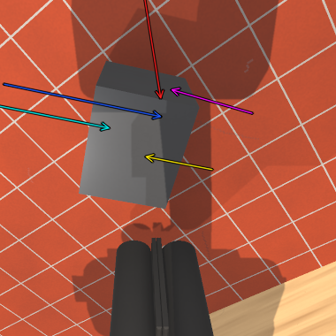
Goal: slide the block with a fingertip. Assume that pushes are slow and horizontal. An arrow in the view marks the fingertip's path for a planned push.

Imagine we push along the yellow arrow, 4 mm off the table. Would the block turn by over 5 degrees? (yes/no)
yes
